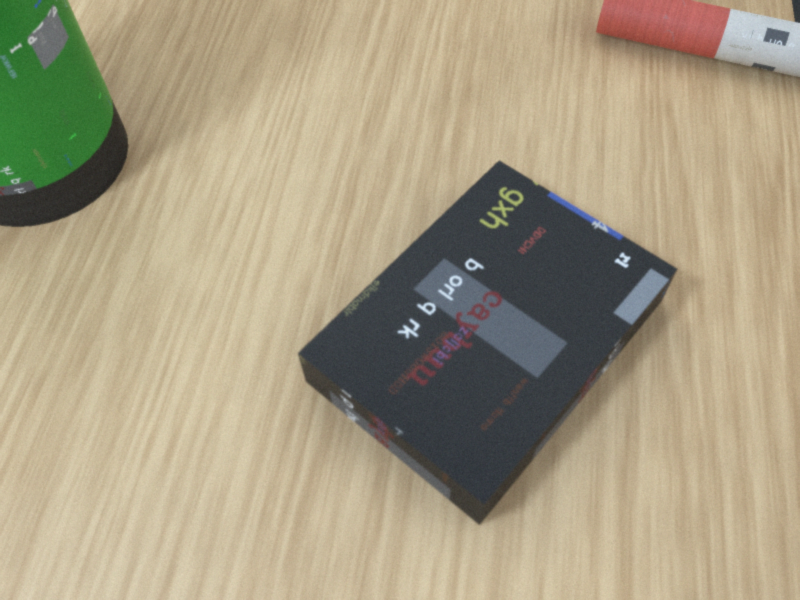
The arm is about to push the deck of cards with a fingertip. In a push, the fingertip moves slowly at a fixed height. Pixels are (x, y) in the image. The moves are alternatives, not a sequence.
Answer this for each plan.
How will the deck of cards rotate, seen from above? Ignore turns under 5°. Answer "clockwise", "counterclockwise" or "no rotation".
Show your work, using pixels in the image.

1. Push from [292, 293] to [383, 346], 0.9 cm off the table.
Center of mass: [490, 325]
Looking along the push, its line passes 2.1 cm right of the center of mass.
Pushing on the right turns it counterclockwise.
Answer: counterclockwise

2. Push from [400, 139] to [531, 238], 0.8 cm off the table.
Center of mass: [490, 325]
Looking along the push, its line passes 2.9 cm left of the center of mass.
Pushing on the left turns it clockwise.
Answer: clockwise

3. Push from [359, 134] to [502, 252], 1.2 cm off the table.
Center of mass: [490, 325]
Looking along the push, its line passes 1.7 cm left of the center of mass.
Pushing on the left turns it clockwise.
Answer: clockwise

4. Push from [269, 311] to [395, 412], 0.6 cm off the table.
Center of mass: [490, 325]
Looking along the push, its line passes 3.4 cm right of the center of mass.
Pushing on the right turns it counterclockwise.
Answer: counterclockwise

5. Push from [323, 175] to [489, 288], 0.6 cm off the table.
Center of mass: [490, 325]
Looking along the push, its line passes 1.0 cm left of the center of mass.
Pushing on the left turns it clockwise.
Answer: clockwise
